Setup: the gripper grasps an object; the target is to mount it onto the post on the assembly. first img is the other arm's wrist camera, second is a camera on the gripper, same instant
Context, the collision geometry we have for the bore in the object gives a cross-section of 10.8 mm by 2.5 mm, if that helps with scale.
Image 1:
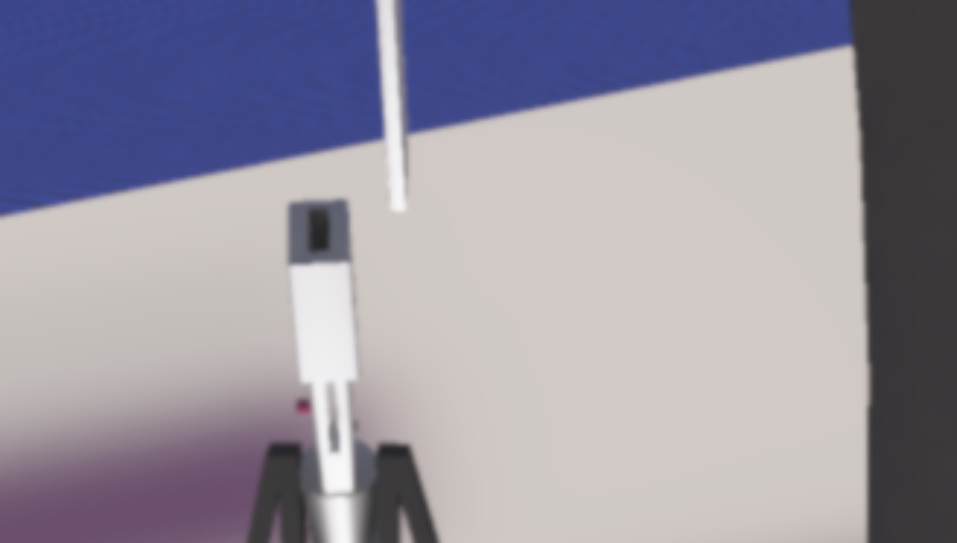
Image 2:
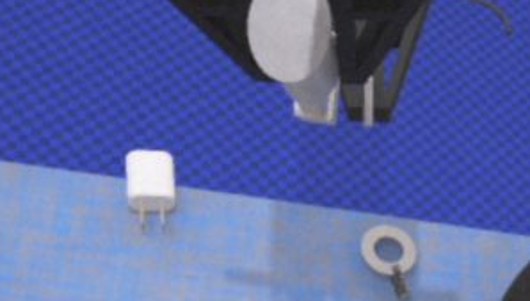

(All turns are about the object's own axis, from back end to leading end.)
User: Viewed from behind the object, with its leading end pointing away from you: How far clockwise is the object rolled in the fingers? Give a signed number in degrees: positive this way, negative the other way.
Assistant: 6
